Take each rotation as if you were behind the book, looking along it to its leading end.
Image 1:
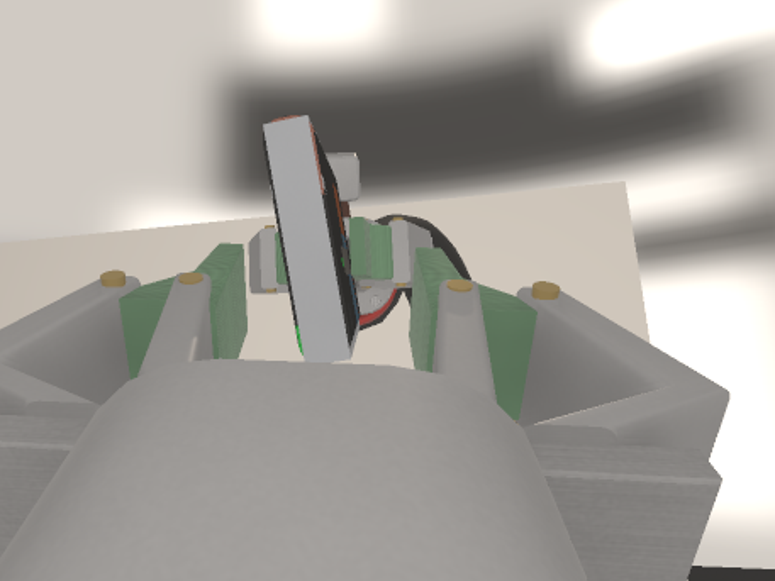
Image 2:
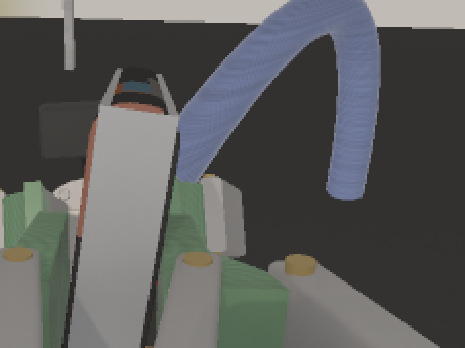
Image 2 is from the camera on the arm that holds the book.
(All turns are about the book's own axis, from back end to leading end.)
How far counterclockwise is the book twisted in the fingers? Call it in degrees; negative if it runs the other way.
-7.3

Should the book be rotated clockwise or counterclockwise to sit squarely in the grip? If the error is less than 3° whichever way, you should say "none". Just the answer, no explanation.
Counterclockwise
